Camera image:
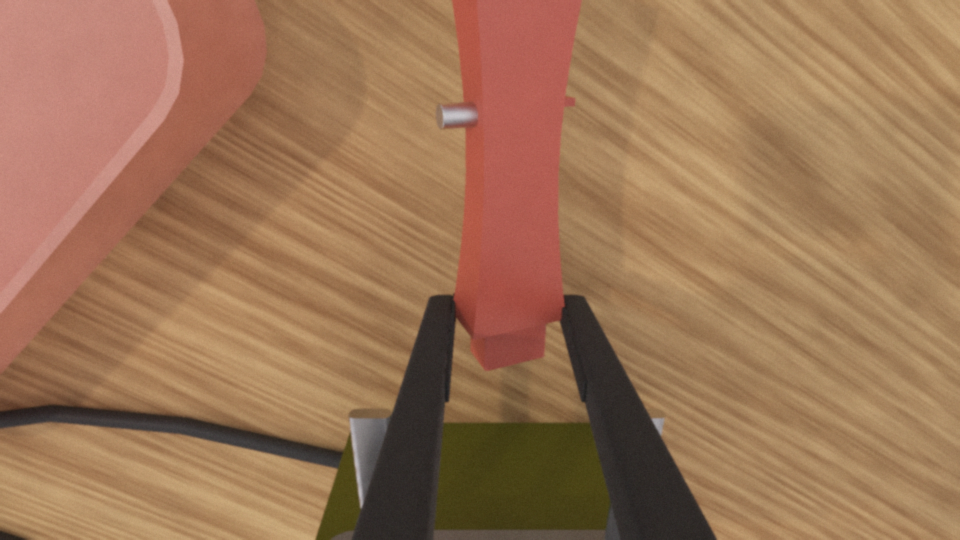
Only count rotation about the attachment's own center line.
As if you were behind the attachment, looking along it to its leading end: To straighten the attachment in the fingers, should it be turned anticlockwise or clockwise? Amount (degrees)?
23° clockwise

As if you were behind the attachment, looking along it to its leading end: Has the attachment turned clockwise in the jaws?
no

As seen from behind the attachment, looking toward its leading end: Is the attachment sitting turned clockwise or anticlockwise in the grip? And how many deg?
23° anticlockwise
